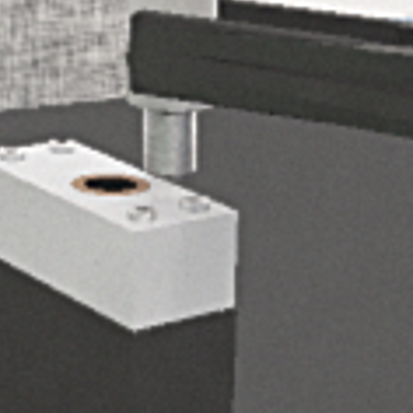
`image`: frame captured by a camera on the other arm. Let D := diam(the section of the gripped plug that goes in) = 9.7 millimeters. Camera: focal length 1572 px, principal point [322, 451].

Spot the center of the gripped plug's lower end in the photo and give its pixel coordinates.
[169, 175]
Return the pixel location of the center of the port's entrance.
[110, 184]
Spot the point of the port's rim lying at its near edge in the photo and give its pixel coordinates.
[110, 192]
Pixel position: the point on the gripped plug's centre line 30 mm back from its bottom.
[171, 11]
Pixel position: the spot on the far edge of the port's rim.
[111, 176]
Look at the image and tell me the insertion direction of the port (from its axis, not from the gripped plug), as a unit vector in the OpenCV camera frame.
[-0.06, 0.90, 0.44]
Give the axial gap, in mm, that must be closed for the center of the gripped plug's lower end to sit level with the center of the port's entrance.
1.6 mm
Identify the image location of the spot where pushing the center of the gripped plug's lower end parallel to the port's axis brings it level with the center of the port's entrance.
[168, 183]
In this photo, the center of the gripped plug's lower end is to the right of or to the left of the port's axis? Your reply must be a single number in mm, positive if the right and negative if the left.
10.8
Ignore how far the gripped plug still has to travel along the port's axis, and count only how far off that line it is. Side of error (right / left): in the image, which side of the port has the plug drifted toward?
Right
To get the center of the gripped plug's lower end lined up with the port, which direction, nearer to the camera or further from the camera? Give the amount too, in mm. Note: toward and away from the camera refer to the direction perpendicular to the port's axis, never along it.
Unclear from this view: somewhere between 8.0 mm nearer and 2.0 mm further. A closer look or another angle would help.
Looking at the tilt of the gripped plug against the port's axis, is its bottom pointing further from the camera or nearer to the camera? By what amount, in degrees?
0.0°
